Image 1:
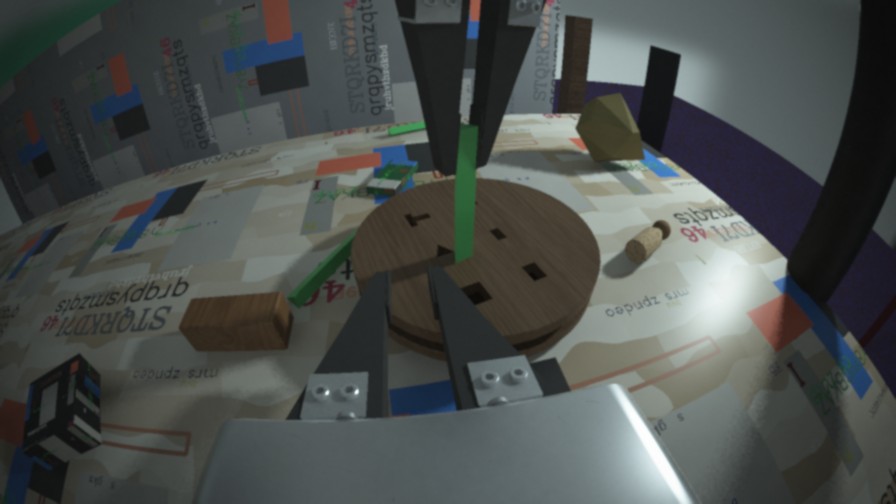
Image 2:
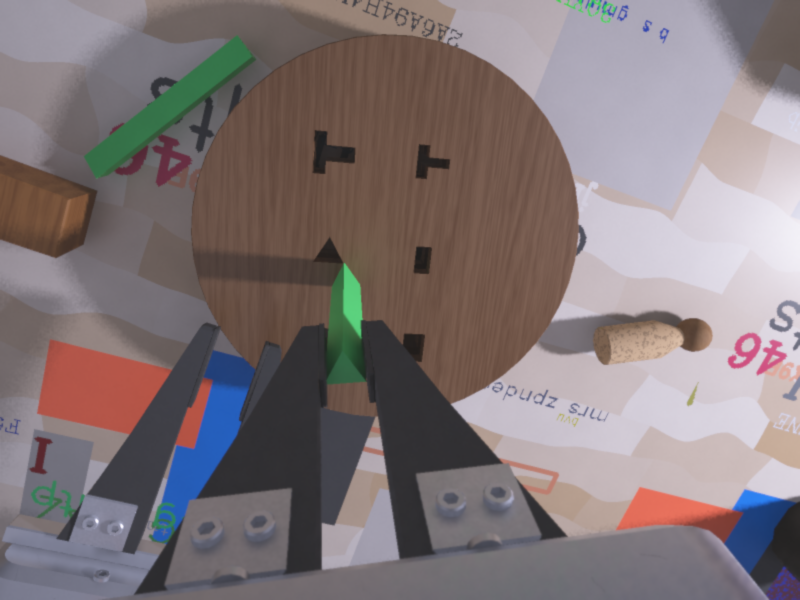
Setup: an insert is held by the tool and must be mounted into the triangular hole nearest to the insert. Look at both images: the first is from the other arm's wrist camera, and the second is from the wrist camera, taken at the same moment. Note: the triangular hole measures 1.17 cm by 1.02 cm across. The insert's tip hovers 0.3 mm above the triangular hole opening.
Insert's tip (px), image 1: (460, 256)
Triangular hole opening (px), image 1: (442, 251)
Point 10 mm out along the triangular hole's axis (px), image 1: (442, 236)
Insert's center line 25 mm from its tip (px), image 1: (461, 219)
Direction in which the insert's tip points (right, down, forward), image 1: [0.01, 0.75, 0.67]
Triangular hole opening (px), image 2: (328, 254)
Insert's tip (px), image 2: (345, 278)
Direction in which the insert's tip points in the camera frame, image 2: [-0.10, -0.36, 0.93]
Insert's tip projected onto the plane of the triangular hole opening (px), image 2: (345, 277)
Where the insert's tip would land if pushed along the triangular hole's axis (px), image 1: (460, 256)
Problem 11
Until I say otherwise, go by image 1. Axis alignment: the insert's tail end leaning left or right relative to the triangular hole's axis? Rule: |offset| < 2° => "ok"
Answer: ok
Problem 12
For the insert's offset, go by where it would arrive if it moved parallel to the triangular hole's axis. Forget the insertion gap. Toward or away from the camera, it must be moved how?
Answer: Away from the camera
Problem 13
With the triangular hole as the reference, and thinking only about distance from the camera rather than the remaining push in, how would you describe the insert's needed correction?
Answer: Further from the camera
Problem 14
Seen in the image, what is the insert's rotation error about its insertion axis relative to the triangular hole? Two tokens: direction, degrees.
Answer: anticlockwise 8
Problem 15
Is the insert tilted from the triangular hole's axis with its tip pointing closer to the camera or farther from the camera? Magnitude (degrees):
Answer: 2° farther
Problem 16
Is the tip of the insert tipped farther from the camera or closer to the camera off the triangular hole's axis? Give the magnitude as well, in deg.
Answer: 2° farther
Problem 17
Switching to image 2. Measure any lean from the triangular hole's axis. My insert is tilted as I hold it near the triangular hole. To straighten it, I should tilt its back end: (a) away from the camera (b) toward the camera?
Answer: b
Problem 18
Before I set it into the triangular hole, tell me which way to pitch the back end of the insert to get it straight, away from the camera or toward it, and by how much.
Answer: Toward the camera by 2°
